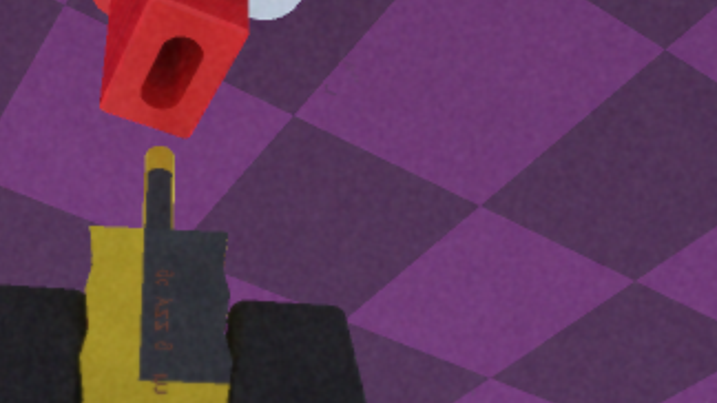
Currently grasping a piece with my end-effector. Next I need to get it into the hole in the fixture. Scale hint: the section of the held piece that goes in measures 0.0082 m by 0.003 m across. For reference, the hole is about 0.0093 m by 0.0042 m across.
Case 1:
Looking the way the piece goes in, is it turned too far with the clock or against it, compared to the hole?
Against it

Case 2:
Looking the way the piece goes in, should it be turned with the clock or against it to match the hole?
With it

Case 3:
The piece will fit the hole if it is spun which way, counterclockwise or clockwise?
clockwise

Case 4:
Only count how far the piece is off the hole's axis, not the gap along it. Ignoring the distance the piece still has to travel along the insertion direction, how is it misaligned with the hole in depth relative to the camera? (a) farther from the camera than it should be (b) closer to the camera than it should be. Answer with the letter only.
a

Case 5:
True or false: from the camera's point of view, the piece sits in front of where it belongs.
False

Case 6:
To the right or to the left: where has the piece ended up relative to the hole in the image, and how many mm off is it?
To the left, 1 mm

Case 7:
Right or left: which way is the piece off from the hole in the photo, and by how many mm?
Left, 1 mm

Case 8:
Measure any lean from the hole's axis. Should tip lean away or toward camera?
toward
